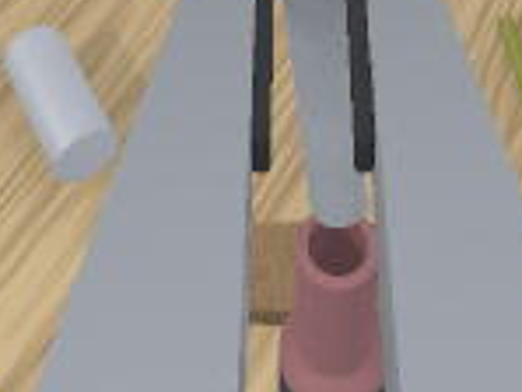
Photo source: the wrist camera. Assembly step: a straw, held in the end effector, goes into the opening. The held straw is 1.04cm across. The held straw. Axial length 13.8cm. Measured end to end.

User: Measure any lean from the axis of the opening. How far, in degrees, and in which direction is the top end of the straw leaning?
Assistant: 5° to the left

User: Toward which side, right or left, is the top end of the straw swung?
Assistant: left

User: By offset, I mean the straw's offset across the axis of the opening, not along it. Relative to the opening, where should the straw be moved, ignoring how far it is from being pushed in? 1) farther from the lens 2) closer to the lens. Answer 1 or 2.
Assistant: 2

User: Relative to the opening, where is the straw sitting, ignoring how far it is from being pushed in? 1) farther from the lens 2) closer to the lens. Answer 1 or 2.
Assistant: 1
